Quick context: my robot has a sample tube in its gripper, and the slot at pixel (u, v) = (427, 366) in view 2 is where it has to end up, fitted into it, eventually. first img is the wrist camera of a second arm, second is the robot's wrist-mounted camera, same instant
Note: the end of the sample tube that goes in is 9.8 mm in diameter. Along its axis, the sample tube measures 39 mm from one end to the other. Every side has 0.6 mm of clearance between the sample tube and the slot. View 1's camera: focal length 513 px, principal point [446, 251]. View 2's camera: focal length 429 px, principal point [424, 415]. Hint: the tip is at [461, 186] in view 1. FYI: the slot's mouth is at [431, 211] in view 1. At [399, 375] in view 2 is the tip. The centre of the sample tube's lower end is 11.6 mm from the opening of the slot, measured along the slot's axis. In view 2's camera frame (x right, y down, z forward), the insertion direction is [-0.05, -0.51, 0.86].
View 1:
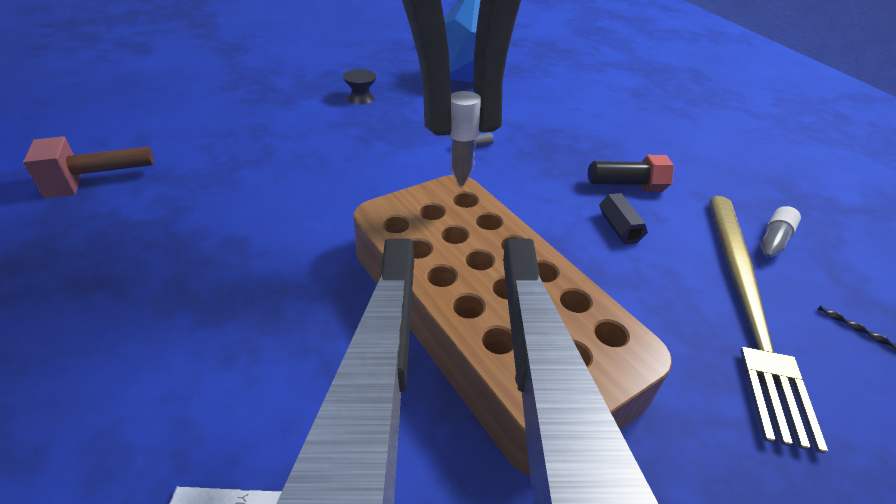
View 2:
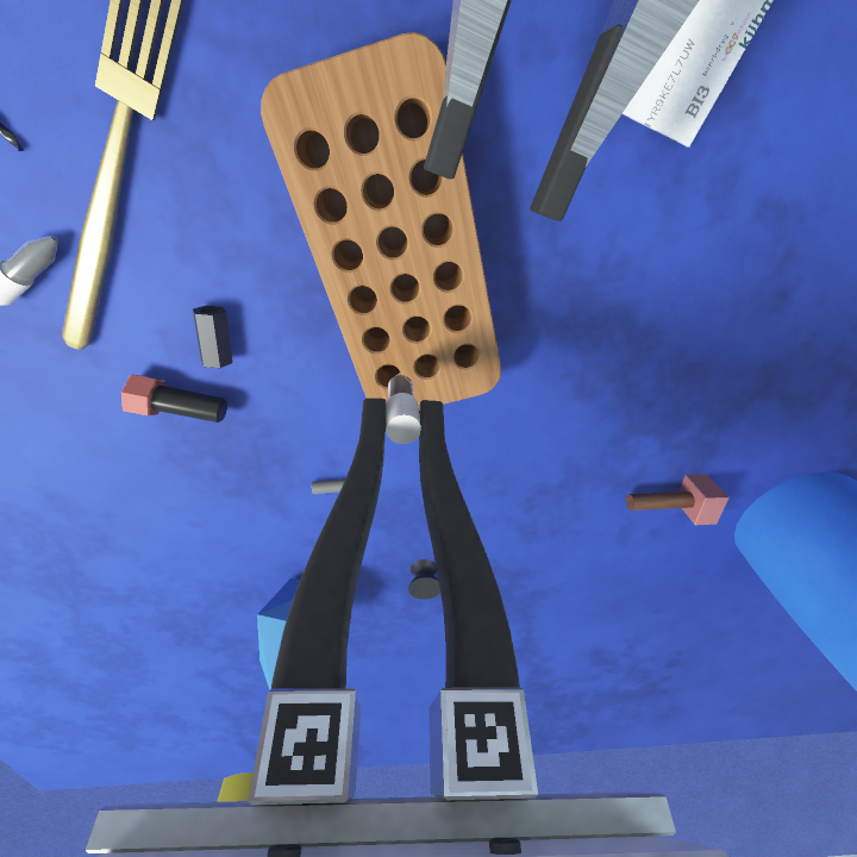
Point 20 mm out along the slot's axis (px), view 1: [433, 171]
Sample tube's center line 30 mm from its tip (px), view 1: [463, 119]
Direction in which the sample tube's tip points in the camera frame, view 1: [-0.02, 0.76, 0.65]
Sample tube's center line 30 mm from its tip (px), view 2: [402, 415]
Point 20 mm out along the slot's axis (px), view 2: [430, 388]
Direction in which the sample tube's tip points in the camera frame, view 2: [-0.08, -0.54, 0.84]
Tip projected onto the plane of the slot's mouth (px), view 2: [399, 364]
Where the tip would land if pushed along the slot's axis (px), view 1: [459, 208]

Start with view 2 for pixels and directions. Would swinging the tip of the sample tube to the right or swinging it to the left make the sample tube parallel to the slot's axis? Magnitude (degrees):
Right, 1.6°

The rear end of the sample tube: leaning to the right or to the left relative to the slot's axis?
Right

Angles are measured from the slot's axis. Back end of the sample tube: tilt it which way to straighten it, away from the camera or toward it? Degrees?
Toward the camera, 1.8°

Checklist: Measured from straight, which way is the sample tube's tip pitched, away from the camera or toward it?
The tip is pitched 1.8° toward the camera.

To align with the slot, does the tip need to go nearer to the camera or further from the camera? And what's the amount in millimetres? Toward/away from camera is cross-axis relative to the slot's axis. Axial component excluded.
Further, 2.1 mm

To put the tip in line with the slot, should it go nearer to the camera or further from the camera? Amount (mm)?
Further, 2.1 mm

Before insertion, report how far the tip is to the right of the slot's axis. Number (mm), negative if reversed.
-11.7

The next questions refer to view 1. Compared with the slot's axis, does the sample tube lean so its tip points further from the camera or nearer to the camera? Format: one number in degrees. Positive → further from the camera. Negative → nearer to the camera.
-1.0
